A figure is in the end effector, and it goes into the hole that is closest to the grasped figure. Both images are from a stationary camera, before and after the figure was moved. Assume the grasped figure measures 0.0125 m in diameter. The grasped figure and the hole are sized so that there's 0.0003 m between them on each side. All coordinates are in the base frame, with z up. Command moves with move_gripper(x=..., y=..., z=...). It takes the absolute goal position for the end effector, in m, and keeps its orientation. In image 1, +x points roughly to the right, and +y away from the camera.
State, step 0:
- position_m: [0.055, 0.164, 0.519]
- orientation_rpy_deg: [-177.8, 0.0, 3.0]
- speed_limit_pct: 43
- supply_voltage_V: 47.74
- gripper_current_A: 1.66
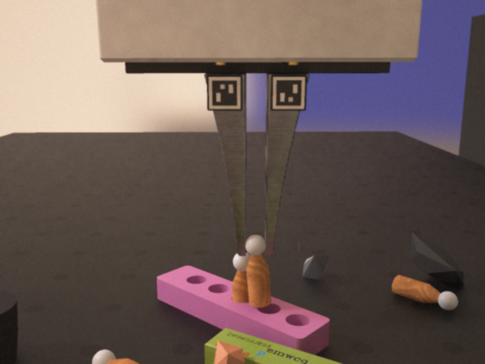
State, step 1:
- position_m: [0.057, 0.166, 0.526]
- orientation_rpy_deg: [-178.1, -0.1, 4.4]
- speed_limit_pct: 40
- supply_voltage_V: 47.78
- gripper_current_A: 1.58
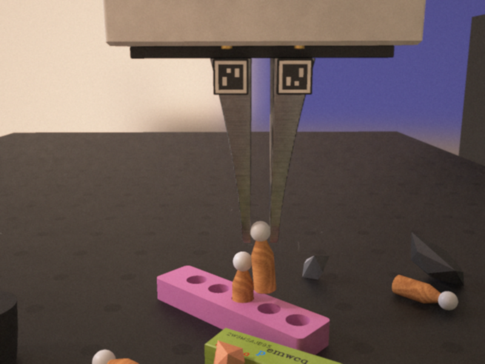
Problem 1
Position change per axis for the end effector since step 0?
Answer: [0.002, 0.002, 0.007]
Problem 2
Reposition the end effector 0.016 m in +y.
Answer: move_gripper(x=0.057, y=0.182, z=0.526)
